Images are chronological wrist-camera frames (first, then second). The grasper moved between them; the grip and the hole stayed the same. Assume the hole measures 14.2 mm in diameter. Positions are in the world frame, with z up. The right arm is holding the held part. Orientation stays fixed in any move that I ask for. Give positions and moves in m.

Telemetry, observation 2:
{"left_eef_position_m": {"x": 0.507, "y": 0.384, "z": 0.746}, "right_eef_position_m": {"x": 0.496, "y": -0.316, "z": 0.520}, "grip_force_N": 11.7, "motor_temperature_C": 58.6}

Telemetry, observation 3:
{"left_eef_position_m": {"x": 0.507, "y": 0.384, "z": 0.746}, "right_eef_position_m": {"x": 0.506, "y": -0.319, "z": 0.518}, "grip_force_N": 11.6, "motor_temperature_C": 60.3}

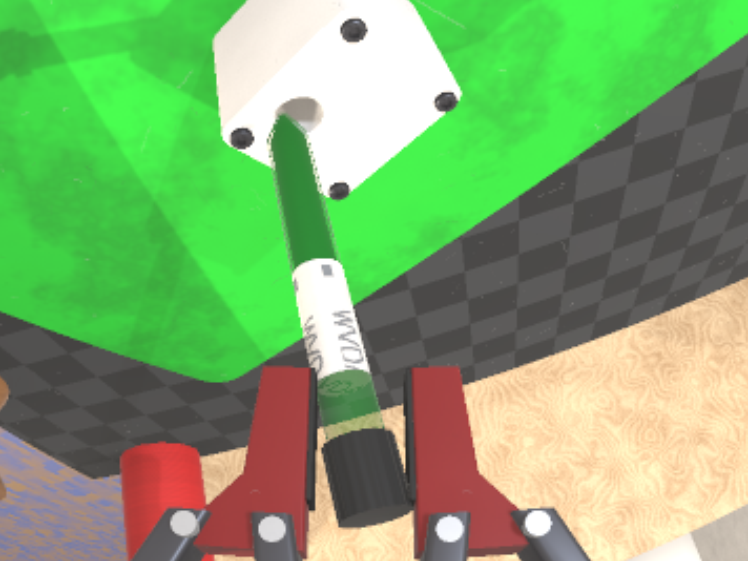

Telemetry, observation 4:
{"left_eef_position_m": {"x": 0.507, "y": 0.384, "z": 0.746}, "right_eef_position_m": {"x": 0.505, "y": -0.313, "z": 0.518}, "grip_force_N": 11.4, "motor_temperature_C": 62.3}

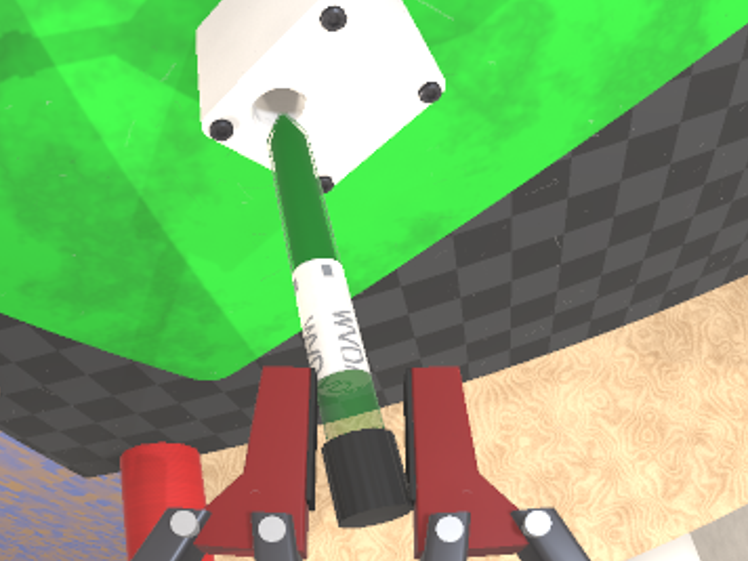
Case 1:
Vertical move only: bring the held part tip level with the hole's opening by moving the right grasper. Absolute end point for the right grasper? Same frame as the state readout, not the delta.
{"x": 0.505, "y": -0.313, "z": 0.515}
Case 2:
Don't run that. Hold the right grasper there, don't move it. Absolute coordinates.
{"x": 0.505, "y": -0.313, "z": 0.518}
